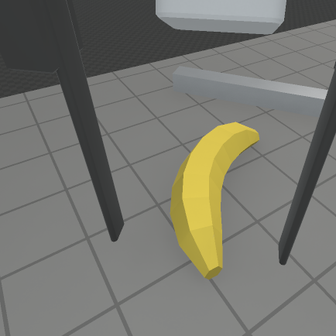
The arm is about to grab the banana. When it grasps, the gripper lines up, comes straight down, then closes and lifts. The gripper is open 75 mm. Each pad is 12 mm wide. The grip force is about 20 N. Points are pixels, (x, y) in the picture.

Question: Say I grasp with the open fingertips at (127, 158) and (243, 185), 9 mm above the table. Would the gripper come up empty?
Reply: No
